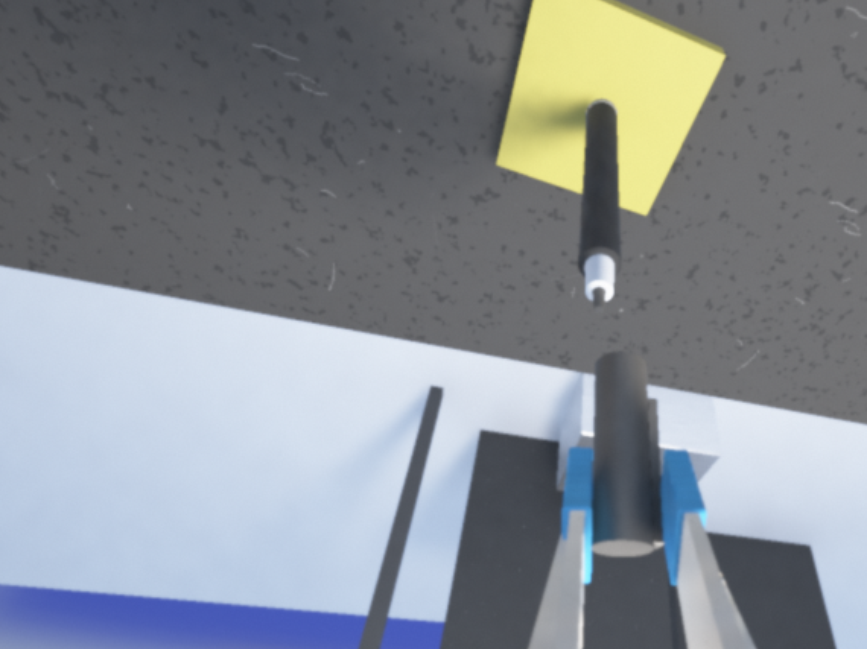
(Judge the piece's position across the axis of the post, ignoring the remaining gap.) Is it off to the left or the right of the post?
right

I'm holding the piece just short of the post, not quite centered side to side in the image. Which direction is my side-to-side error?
Rightward.

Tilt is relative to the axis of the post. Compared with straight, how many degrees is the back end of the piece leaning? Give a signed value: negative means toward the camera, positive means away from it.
+8°

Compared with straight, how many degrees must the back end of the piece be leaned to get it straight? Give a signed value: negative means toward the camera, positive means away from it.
-8°

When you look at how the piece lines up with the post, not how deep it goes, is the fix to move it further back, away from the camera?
No

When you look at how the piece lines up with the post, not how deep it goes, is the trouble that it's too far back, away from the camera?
Yes

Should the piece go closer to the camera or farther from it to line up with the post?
Closer
